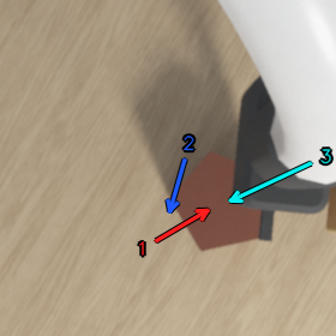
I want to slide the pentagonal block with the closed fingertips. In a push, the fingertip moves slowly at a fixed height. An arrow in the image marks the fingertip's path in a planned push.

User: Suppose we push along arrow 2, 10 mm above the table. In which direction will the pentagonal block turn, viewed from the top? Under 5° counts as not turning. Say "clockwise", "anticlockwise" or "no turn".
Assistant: anticlockwise

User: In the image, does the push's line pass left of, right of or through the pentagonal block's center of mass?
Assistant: Left of it

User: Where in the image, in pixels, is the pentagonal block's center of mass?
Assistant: (219, 202)

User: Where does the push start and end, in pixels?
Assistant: From (184, 159) to (169, 211)
